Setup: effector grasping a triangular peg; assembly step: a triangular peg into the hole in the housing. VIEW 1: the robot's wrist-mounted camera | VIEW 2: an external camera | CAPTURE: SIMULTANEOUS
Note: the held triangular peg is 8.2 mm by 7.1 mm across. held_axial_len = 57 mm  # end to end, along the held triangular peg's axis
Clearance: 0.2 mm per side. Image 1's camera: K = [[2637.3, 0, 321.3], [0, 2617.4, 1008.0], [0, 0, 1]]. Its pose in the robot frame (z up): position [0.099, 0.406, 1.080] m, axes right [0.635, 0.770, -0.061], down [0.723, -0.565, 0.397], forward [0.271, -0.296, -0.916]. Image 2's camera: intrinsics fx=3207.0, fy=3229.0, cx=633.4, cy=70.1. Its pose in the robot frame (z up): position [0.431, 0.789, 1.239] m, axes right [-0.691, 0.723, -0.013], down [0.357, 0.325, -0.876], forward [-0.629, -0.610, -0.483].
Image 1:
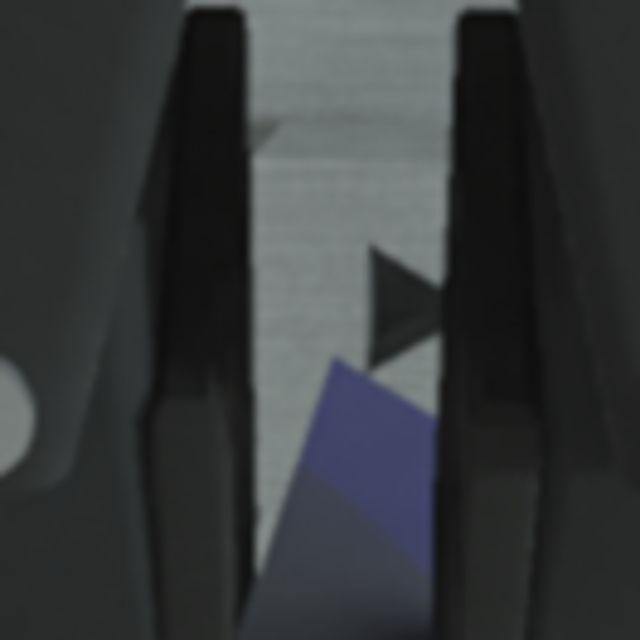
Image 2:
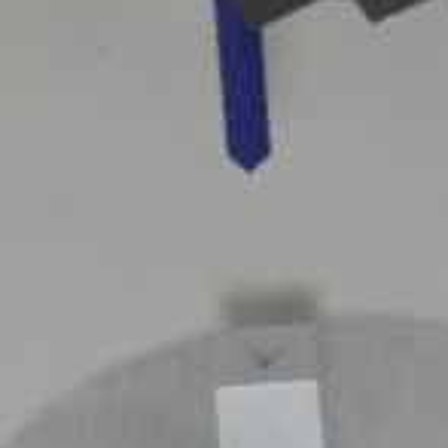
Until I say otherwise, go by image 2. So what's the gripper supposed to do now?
It's lined up and straight, so push it straight in.
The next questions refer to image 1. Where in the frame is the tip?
(378, 433)
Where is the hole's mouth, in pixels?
(404, 309)
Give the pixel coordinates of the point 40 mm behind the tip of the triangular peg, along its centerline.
(334, 634)
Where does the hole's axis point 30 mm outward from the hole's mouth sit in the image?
(387, 390)
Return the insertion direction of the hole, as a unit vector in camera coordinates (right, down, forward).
[0.06, -0.40, 0.92]
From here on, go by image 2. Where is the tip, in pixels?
(249, 162)
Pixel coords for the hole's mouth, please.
(265, 355)
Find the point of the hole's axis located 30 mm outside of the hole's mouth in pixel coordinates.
(254, 219)
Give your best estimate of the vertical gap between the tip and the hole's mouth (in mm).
42 mm
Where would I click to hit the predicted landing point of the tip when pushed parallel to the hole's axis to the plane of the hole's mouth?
(265, 354)
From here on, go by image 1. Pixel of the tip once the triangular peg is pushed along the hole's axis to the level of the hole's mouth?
(403, 311)
